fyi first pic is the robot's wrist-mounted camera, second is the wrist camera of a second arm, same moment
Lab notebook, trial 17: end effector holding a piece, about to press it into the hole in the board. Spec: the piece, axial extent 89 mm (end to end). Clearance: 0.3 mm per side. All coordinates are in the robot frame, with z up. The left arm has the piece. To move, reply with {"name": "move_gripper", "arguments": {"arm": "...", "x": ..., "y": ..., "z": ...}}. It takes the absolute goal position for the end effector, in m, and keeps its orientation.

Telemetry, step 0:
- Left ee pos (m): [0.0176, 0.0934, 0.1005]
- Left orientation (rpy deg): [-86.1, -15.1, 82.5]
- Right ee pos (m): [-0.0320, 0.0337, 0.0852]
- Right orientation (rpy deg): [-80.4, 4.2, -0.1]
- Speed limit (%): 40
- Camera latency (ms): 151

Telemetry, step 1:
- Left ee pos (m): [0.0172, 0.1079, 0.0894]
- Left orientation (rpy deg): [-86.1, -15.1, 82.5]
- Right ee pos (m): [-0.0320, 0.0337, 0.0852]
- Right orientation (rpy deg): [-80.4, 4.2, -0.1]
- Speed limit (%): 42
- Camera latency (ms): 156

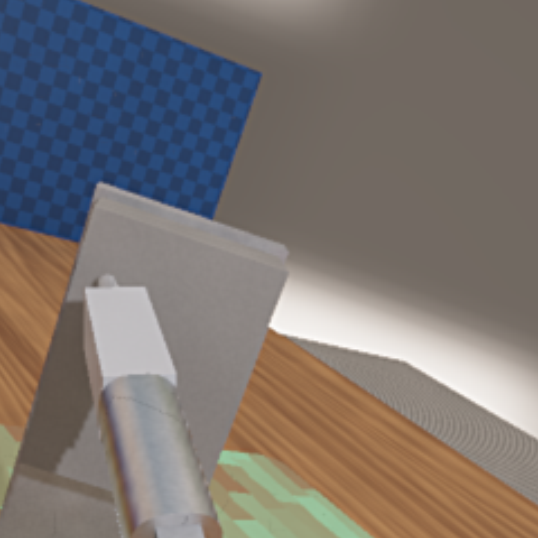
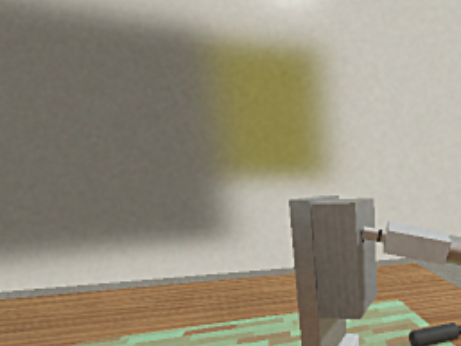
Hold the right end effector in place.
{"name": "move_gripper", "arguments": {"arm": "right", "x": -0.0320, "y": 0.0337, "z": 0.0852}}
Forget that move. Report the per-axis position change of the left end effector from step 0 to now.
[-0.0004, 0.0145, -0.0111]
